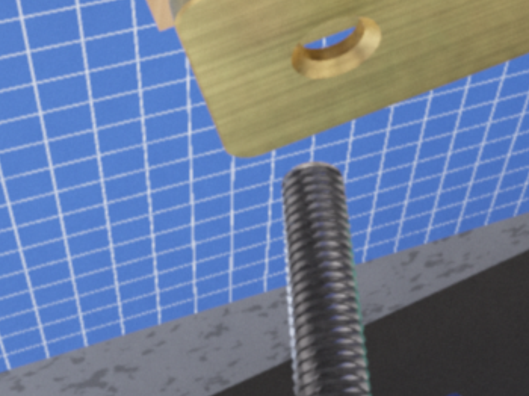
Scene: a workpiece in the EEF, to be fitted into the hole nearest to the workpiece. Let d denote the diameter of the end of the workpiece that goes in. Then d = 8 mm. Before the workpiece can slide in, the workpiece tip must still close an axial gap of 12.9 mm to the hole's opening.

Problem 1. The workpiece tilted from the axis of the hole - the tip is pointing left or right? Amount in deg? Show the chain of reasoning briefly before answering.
Tip at [312, 180]
20 mm back along its center line: [327, 334]
If it were straight, that would be at [368, 336]
The difference has a component of 36.4 px left
At about 9.3 px/mm, that's 36.4 / 9.3 = 3.9 mm
Its back end leans asin(3.9 / 20) = 11° that way, so its tip points right
Answer: Right, 11°
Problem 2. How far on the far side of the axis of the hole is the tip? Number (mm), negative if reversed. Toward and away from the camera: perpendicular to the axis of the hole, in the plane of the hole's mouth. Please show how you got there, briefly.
Tip at [312, 180], hole at [336, 48]
Gap along the axis ≈ 12.9 mm
Pushed straight in, it lands at [282, 96]
Its miss has a component of 24.0 px away from the camera
Scale that way ≈ 4.29 px/mm
Offset = 24.0 / 4.29 = 5.6 mm
Answer: 5.6
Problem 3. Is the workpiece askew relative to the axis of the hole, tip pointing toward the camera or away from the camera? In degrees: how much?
Away, 10°
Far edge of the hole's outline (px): [342, 66]
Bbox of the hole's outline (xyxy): [303, 24, 369, 70]
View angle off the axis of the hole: 56°
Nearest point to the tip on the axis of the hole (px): [371, 131]
